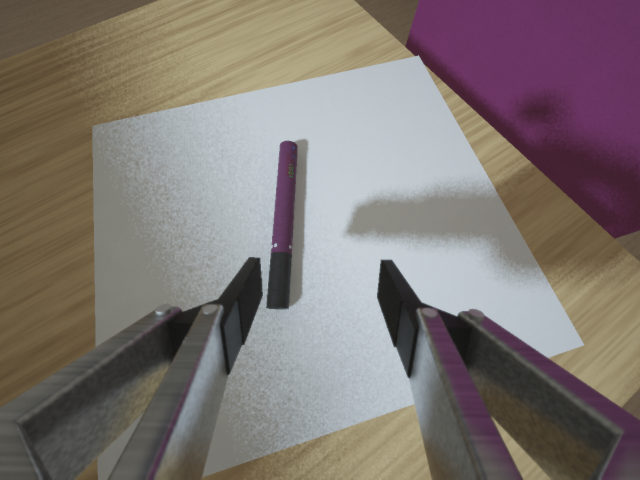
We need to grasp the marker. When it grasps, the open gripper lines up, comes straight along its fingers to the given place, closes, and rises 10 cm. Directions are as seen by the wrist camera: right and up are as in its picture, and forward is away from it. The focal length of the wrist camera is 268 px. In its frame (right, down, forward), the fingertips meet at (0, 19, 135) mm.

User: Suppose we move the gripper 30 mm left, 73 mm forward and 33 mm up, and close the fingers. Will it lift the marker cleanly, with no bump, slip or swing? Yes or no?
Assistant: Yes
